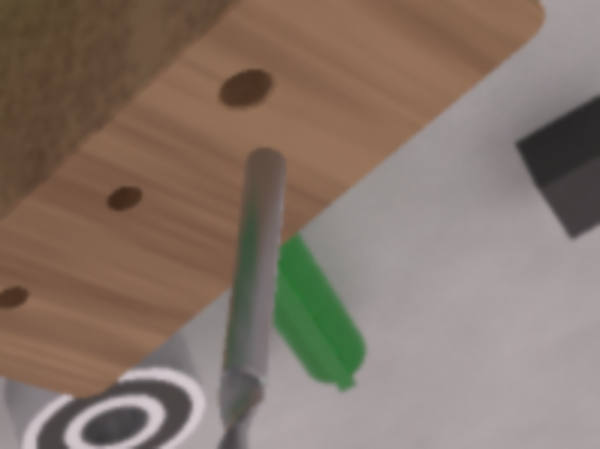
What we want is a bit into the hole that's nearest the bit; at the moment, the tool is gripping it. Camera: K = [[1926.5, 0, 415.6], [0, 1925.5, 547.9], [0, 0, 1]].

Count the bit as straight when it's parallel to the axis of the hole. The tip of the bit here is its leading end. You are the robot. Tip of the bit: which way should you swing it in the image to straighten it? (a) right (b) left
b
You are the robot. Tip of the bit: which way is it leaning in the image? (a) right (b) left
a
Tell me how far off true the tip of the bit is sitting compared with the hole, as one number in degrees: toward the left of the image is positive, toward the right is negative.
-17°
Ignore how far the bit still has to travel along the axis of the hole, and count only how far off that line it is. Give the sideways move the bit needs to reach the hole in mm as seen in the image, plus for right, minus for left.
+0.8 mm
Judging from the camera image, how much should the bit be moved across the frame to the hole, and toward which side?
0.8 mm toward the right
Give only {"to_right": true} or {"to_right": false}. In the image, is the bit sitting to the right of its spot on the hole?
{"to_right": false}
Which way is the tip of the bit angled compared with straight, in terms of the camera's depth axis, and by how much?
Away from the camera, 21°
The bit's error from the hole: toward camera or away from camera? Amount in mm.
Toward camera, 0.8 mm.
